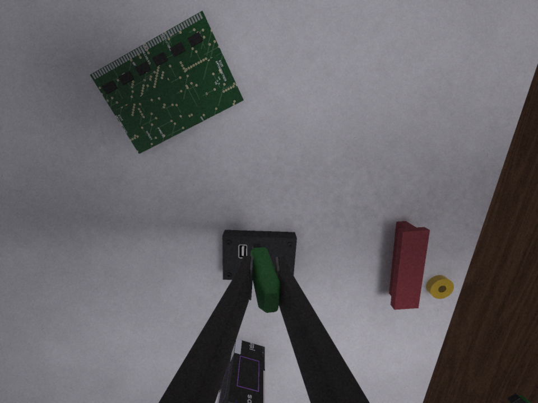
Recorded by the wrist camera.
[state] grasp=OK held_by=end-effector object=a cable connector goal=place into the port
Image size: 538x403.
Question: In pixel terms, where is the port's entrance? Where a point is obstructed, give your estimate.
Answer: (242, 251)
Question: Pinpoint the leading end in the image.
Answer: (256, 250)
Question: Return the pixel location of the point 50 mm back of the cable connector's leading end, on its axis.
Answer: (270, 298)
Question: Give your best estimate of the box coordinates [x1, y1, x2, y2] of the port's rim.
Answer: [239, 245, 246, 257]
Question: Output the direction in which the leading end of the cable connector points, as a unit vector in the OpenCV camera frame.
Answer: [-0.18, -0.28, 0.94]
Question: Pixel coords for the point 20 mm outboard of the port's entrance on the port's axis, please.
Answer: (240, 264)
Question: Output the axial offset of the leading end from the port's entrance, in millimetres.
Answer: 28.2 mm
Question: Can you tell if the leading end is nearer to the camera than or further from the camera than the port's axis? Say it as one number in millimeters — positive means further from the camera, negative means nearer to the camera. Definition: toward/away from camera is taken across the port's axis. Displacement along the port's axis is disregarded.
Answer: -17.3
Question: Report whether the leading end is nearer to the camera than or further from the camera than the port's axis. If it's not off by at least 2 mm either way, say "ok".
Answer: nearer
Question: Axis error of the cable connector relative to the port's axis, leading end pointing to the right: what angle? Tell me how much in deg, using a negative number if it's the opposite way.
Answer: -10
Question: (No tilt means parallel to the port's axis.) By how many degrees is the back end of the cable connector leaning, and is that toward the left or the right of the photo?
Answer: 10°, toward the right.
